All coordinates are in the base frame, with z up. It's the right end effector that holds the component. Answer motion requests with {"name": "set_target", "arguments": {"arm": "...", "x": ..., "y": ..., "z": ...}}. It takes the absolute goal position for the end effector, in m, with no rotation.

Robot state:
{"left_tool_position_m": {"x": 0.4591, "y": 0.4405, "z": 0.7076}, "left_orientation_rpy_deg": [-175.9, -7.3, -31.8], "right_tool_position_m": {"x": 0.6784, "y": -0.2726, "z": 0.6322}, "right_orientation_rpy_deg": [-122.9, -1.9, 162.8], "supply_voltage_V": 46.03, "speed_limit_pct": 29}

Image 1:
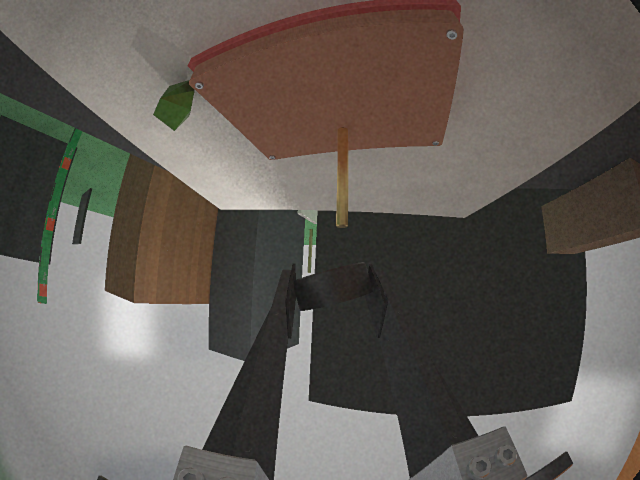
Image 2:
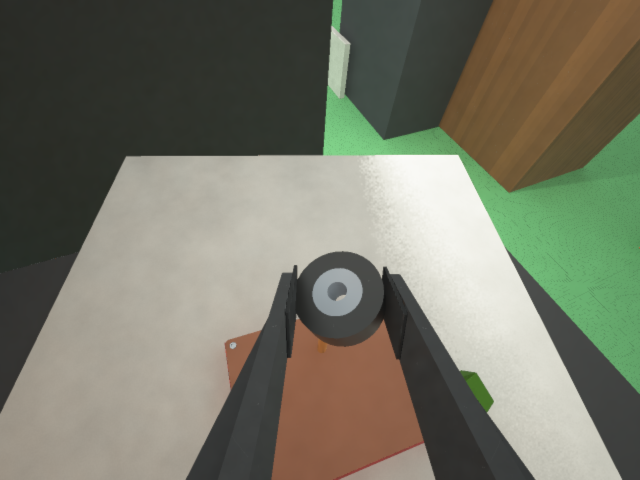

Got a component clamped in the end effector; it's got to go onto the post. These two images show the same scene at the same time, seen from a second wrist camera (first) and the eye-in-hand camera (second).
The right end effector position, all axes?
{"x": 0.6784, "y": -0.2726, "z": 0.6322}

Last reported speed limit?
29%
